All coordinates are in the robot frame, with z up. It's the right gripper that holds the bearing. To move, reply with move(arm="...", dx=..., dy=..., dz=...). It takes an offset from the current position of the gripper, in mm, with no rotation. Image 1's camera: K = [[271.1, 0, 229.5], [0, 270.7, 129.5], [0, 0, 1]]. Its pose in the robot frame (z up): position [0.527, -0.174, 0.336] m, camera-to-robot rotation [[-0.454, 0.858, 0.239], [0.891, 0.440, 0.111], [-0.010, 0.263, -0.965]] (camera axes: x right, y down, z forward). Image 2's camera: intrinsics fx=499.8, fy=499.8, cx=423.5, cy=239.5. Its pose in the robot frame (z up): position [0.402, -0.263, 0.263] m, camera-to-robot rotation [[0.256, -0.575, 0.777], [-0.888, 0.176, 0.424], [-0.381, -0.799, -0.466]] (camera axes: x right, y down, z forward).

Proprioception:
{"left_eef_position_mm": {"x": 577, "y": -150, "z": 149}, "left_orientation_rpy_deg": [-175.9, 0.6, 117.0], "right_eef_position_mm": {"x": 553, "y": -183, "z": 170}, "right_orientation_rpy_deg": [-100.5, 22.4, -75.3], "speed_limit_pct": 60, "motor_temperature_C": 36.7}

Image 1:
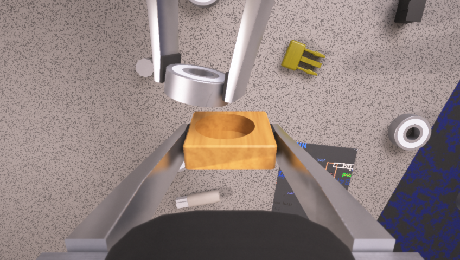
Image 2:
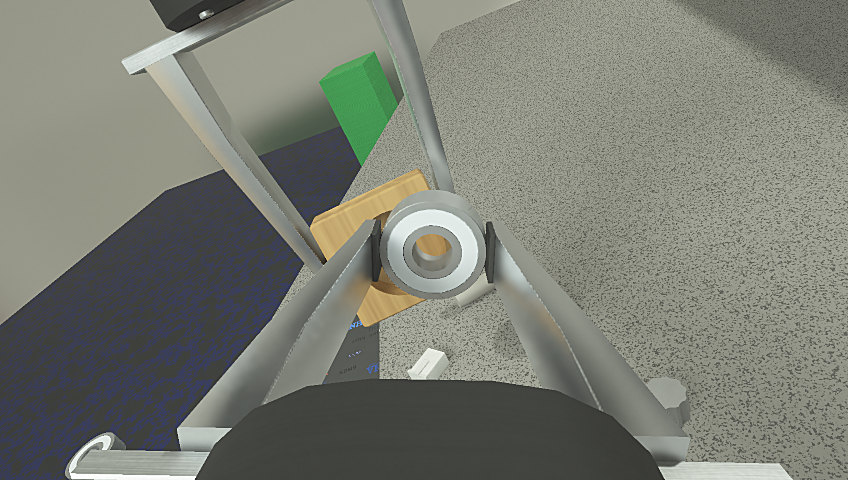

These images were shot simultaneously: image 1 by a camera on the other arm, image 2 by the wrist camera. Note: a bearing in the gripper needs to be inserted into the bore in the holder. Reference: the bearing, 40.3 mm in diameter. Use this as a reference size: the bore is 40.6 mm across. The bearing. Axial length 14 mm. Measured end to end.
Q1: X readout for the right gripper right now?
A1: 553 mm

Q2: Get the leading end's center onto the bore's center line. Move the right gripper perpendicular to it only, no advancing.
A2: move(arm="right", dx=-9, dy=14, dz=-7)
